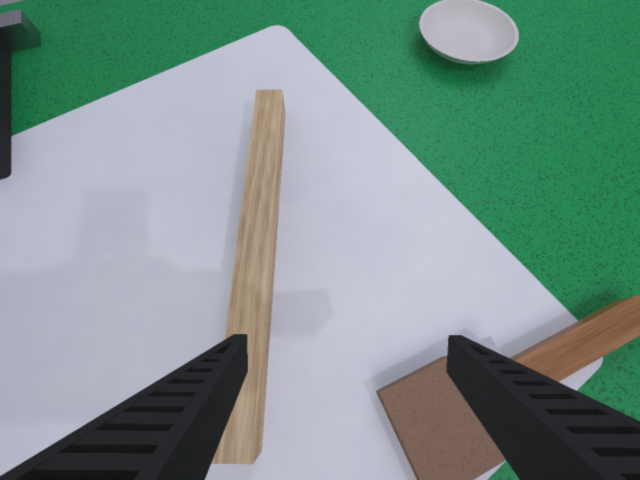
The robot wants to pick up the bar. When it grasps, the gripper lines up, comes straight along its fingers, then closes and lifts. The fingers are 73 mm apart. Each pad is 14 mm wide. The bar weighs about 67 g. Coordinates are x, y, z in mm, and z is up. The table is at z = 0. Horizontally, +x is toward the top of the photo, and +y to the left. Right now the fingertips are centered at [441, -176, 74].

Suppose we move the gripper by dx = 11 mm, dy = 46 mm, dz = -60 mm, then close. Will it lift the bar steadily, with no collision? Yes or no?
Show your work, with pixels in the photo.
Open fingertips: [192, 335] and [321, 336]
Their height above the table: 14 mm
Way in: clear.
The fingers overlap it by 15 mm from their tips.
Width at the pads: 20 mm
Once gripped, the pads press on it head-on.
Weight: about 67 g
Center of mass: [258, 237]
The pads can hold that.
Answer: Yes

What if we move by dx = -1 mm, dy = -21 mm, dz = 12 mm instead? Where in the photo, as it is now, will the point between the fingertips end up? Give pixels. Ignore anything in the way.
[413, 356]

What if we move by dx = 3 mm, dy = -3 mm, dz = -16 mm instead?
[350, 346]

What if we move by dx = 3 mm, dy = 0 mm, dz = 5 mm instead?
[348, 344]

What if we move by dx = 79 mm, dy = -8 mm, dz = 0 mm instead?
[358, 173]

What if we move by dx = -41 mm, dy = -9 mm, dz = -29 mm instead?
[368, 464]

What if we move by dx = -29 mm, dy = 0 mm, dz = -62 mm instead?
[339, 418]

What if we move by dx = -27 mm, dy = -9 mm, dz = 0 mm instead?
[378, 440]

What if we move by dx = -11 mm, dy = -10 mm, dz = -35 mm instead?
[363, 381]
